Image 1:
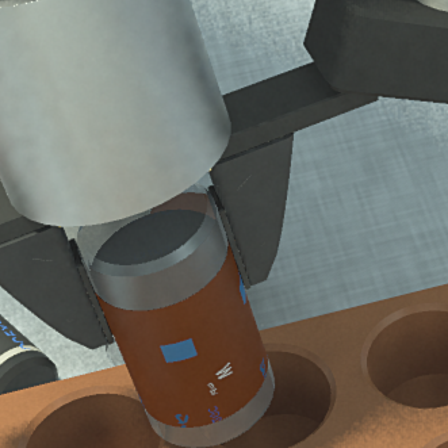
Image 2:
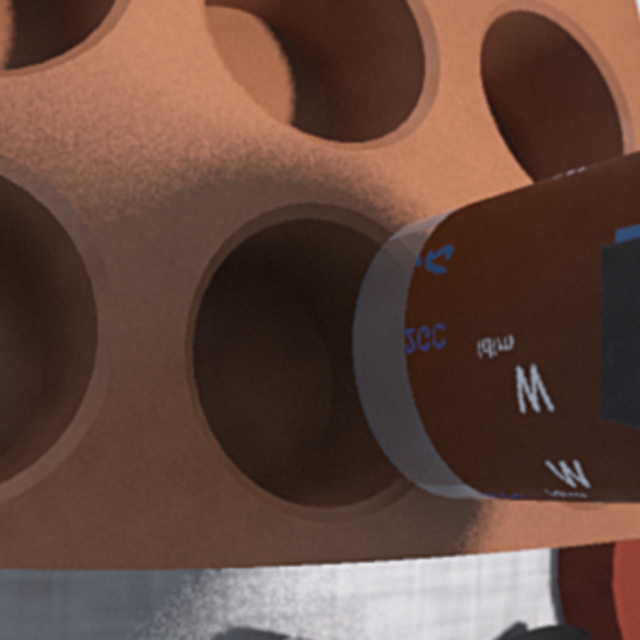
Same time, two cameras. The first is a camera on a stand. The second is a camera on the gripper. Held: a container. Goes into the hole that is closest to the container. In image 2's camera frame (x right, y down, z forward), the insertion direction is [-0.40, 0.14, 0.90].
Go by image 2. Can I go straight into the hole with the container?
No. Swing the container's tail end 3° up in the image and 5° closer to the camera, pivoting on its leading end. Move the container 3 mm up in the image and 14 mm closer to the camera. Then guide it straight in.
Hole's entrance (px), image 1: [265, 397]
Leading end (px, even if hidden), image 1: [212, 399]
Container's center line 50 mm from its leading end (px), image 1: [165, 275]
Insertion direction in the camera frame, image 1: [0.03, 0.79, 0.62]
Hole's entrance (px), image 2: [335, 359]
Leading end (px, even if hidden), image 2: [449, 357]
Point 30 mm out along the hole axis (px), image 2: [504, 319]
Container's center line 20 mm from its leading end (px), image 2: [575, 339]
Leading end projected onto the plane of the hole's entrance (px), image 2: [424, 362]
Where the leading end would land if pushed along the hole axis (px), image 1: [215, 411]
